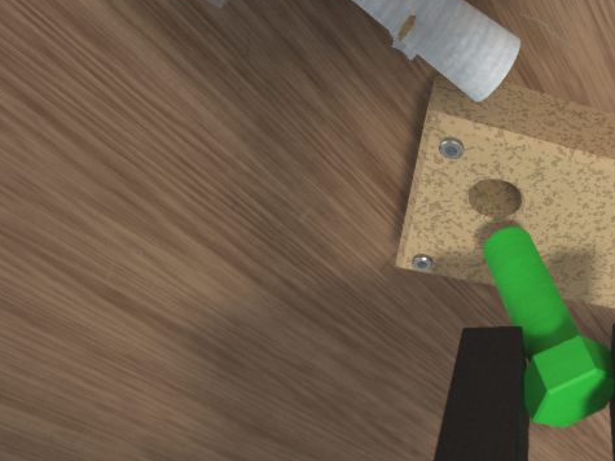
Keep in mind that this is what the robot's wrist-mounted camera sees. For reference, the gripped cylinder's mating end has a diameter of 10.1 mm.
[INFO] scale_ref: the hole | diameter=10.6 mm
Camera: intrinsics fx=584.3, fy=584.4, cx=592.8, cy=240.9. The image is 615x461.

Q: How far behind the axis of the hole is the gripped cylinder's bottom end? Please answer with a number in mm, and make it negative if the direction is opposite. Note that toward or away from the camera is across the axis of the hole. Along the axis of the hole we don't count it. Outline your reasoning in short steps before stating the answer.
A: Leading end at (506, 244), hole at (495, 201)
Gap along the axis ≈ 5.3 mm
Pushed straight in, it lands at (507, 225)
Its miss has a component of 22.7 px away from the viewer
Scale that way ≈ 3.49 px/mm
Offset = 22.7 / 3.49 = 6.5 mm
Final answer: 6.5

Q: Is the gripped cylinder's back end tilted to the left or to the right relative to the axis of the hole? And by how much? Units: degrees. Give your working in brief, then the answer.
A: Leading end at (506, 244)
30 mm back along its center line: (561, 363)
If it were straight, that would be at (497, 376)
The difference has a component of 63.3 px to the right
At about 5.93 px/mm, that's 63.3 / 5.93 = 10.7 mm
Its back end leans asin(10.7 / 30) = 21° that way, so its leading end points to the left
Final answer: Right, 21°

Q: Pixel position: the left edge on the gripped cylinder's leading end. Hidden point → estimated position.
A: (484, 248)

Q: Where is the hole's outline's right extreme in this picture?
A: (521, 204)

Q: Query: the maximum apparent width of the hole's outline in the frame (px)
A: 54 px

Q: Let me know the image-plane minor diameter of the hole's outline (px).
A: 38 px

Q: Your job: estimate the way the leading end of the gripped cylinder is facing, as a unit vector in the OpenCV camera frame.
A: [-0.41, -0.67, 0.62]

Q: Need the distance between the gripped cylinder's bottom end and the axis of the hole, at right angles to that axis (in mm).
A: 7.1 mm
